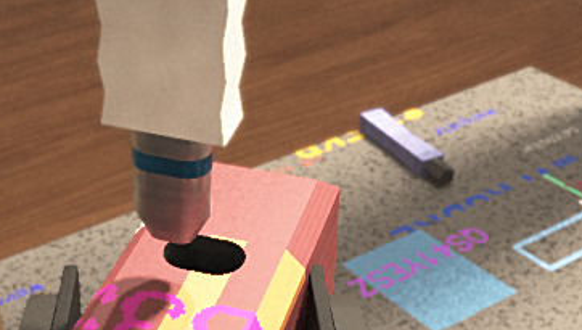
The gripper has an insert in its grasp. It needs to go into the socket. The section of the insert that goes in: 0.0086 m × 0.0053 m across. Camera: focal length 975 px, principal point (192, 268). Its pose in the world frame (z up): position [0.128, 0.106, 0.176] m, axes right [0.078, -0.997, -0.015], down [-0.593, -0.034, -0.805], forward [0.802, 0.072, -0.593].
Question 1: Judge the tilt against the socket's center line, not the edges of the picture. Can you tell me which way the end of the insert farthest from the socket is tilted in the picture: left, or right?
Right

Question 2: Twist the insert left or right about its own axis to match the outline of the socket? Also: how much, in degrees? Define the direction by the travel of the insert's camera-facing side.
Left, 2°

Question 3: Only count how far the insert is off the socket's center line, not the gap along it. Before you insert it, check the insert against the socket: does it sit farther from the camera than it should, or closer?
Closer

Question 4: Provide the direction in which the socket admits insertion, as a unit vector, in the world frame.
[0.07, -0.03, -1.00]

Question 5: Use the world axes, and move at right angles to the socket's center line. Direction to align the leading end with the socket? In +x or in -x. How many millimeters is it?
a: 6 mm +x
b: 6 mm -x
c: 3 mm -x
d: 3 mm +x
d

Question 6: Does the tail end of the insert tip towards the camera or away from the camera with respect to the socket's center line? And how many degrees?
Away, 1°

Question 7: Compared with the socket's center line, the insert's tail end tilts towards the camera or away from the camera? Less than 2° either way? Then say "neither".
neither

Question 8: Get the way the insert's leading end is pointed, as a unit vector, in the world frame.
[0.04, 0.03, -1.00]

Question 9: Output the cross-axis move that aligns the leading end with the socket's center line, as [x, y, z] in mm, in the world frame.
[2.5, -3.1, 0.3]

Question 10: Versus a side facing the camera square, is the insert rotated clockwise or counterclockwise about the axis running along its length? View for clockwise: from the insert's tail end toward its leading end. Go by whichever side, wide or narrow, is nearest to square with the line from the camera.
Clockwise

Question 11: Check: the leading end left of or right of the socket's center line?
Left

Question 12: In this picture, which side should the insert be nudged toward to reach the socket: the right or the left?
It should be nudged toward the right.
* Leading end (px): (172, 233)
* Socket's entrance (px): (204, 254)
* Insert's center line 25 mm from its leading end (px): (171, 21)
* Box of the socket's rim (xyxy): [163, 234, 245, 275]
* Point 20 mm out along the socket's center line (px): (196, 104)
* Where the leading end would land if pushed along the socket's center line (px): (175, 268)
